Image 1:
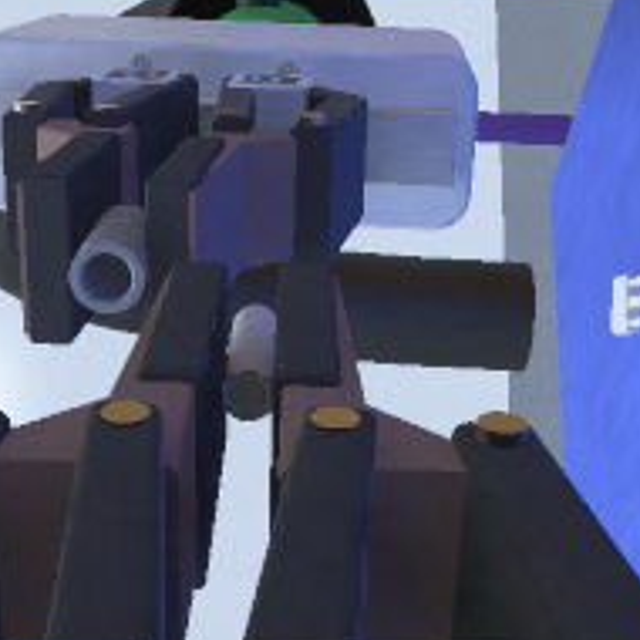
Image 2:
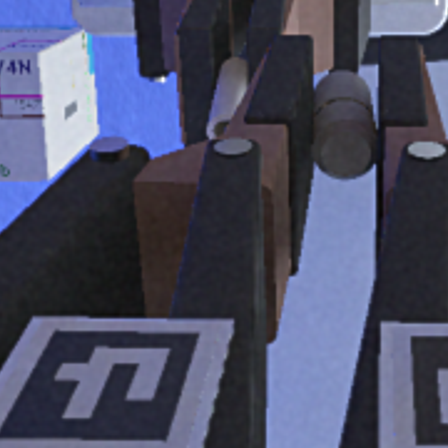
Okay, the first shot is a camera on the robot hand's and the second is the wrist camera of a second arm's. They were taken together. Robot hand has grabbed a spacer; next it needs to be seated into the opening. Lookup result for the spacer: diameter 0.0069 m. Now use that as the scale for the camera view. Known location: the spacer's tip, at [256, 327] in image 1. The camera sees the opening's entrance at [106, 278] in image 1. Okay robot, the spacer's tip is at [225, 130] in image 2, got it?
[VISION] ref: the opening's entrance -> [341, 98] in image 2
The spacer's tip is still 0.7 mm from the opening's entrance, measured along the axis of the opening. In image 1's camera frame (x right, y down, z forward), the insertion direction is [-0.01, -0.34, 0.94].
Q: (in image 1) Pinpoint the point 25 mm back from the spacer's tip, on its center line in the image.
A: [249, 386]

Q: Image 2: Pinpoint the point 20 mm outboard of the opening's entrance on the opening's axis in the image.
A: [339, 61]

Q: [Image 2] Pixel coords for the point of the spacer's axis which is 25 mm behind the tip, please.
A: [235, 78]

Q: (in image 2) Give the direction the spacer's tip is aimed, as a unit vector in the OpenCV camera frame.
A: [0.08, 0.42, -0.91]

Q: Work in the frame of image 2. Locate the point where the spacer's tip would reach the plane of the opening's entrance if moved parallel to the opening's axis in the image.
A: [224, 132]

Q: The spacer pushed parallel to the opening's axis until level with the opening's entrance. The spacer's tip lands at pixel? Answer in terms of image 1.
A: [256, 325]

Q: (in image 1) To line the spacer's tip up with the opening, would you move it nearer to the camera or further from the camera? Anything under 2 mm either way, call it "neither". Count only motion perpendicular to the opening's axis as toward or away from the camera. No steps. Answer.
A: neither

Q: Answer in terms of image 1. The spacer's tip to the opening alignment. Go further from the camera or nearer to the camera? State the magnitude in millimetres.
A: 0 mm
